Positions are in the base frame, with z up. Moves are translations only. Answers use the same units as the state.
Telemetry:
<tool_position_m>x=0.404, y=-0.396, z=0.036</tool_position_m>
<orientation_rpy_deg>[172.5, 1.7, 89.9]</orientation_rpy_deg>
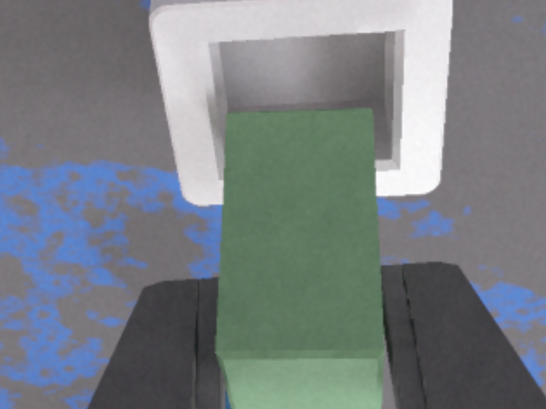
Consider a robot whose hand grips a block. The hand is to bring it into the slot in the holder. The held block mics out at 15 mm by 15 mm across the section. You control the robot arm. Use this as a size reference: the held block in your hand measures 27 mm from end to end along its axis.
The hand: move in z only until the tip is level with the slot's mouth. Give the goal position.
x=0.404, y=-0.396, z=0.034
